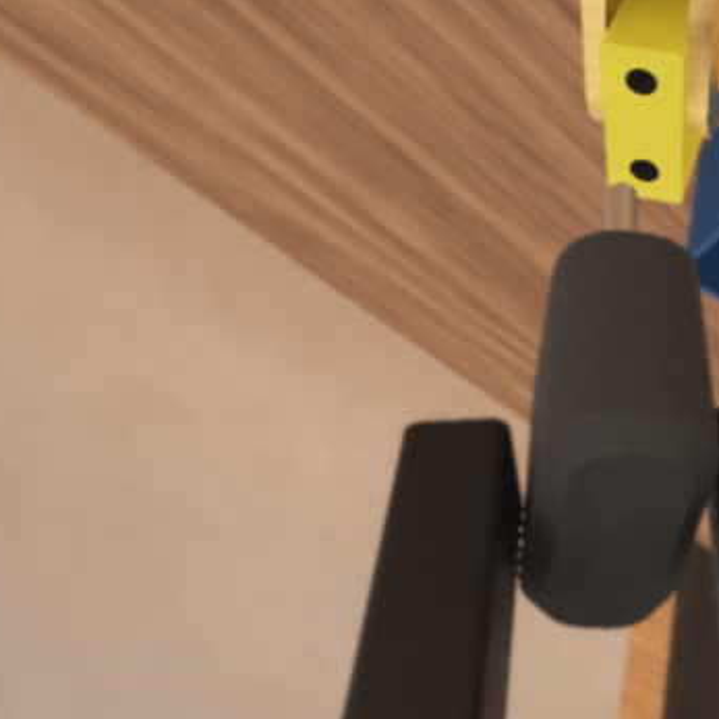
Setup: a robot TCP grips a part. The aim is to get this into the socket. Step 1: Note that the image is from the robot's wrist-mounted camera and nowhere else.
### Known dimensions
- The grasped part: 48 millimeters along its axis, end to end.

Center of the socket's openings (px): (642, 128)
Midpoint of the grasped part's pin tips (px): (610, 244)
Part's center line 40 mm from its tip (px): (613, 479)
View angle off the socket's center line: 44 degrees
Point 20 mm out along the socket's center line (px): (607, 216)
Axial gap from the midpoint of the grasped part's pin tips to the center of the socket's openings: 23.6 mm
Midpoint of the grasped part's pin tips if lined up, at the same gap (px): (600, 234)
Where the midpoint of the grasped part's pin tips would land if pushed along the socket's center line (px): (651, 138)
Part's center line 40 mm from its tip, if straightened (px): (512, 499)
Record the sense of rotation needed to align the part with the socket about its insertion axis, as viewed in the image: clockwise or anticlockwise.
anticlockwise
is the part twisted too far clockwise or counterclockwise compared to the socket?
clockwise
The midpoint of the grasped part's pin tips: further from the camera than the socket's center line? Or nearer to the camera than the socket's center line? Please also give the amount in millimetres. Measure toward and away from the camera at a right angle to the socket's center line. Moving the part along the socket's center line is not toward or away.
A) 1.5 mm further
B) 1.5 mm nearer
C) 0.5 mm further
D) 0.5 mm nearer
A
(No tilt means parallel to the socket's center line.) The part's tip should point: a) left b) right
b
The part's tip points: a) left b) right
a
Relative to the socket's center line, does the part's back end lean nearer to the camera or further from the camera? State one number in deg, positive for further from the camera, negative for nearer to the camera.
-14
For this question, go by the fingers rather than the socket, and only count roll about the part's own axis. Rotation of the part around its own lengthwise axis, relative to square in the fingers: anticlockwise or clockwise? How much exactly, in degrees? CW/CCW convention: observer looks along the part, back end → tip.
Clockwise, 12 degrees
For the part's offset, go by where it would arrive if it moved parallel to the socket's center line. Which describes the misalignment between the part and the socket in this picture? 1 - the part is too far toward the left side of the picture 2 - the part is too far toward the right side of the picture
2
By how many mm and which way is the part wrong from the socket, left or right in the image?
1.9 mm right
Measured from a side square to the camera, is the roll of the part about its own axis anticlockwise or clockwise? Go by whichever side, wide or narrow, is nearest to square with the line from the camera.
Clockwise
